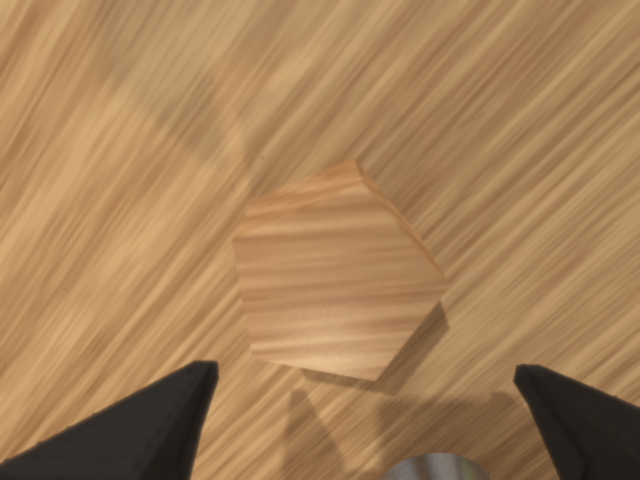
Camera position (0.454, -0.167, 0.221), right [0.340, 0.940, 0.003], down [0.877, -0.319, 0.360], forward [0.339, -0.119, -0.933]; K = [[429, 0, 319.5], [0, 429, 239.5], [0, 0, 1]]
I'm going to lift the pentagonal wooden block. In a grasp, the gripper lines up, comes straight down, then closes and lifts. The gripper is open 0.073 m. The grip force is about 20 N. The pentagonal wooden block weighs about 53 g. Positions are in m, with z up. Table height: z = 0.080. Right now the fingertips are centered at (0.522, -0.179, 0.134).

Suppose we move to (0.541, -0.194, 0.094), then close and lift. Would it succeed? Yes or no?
No

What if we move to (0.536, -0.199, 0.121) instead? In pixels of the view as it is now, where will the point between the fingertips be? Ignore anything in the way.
(312, 400)

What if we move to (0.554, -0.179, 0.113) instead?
(390, 405)

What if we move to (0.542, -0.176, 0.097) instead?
(382, 345)

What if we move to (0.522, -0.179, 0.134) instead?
(367, 373)

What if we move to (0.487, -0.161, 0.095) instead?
(376, 180)

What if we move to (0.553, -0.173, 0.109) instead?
(404, 389)

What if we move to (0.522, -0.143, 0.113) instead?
(481, 286)
